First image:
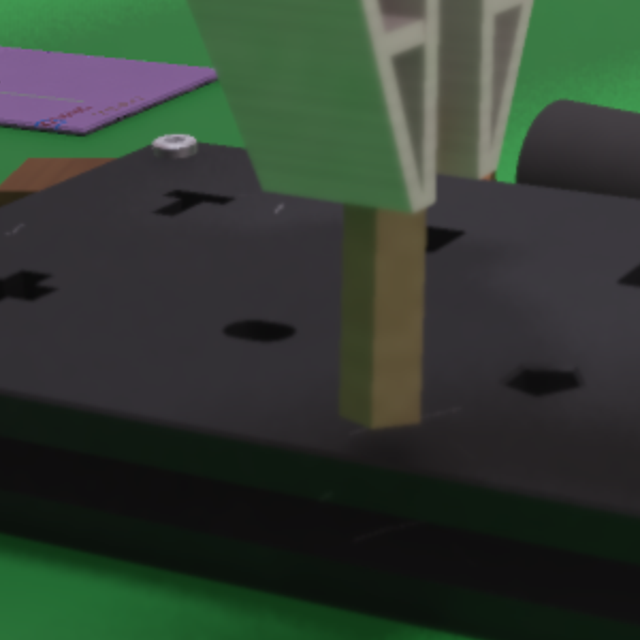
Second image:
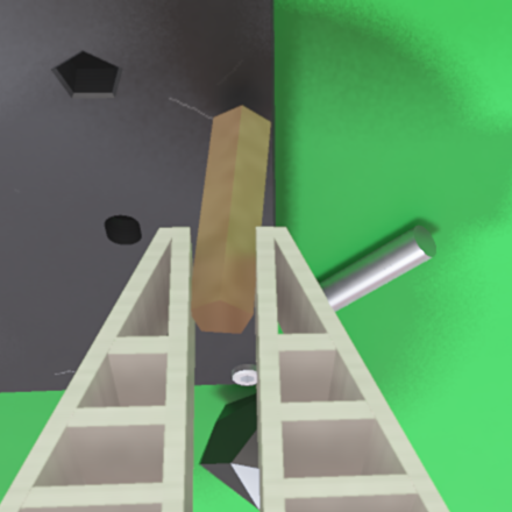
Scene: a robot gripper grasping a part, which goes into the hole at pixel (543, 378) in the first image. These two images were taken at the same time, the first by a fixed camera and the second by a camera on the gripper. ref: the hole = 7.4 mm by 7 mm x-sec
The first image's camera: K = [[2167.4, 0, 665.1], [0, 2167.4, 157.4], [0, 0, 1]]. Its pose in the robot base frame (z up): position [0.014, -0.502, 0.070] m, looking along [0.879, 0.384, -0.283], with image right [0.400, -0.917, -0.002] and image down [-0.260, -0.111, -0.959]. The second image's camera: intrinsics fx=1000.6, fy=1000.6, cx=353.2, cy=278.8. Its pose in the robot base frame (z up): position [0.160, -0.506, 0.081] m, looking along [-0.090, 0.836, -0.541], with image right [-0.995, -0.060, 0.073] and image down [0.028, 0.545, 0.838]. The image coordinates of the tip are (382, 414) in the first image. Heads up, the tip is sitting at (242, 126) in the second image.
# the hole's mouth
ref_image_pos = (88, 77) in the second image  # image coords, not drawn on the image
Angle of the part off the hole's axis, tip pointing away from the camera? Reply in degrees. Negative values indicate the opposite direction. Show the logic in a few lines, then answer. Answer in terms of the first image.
If it were straight, the part would be seen about 67° from end-on
It's seen about 71° from end-on
Its back end leans 71 - 67 = 4° away from the camera, so its tip points towards the camera
So: -4
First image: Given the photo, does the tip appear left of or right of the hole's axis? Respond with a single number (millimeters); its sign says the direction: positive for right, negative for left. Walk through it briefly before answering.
Tip at (382, 414), hole at (543, 378)
Gap along the axis ≈ 2.4 mm
Pushed straight in, it lands at (383, 440)
Its miss has a component of 161.5 px left
Scale that way ≈ 11.22 px/mm
Offset = 161.5 / 11.22 = 14.4 mm
So: -14.4
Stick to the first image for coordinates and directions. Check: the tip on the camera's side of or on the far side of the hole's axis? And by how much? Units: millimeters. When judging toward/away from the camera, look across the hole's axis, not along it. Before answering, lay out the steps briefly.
The first image: tip at (382, 414), hole at (543, 378)
The second image: tip at (242, 126), hole at (88, 77)
Let g be the gap along the axis, d the offset away from the first image's camera, and s the offset to the right in the first image
s ≈ -14.4 mm
In the first image it looks -2.8 mm out along the axis: 0.93 g + 0.38 d + 0.01 s = -2.8
In the second image it looks 19.0 mm across the axis (right is positive): -0.74 d - 0.67 s = 19.0
Solving: g = 2.3 mm, d = -12.6 mm
So: camera's side, 12.6 mm
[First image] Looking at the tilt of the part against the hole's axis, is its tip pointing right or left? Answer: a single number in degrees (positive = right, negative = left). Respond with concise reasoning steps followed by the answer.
Tip at (382, 414)
10 mm back along its center line: (385, 303)
If it were straight, that would be at (378, 305)
The difference has a component of 7.3 px right
At about 11.86 px/mm, that's 7.3 / 11.86 = 0.6 mm
Its back end leans asin(0.6 / 10) = 3° that way, so its tip points left
So: -3
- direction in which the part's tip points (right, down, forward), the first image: [-0.05, 0.98, 0.21]
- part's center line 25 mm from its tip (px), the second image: (223, 293)
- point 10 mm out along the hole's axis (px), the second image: (82, 141)
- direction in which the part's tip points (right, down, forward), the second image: [0.02, -0.83, 0.56]
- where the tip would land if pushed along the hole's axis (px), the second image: (241, 112)
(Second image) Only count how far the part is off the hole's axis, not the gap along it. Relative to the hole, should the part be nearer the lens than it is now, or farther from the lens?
Nearer
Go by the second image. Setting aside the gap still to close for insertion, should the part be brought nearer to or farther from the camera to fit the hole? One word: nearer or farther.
nearer
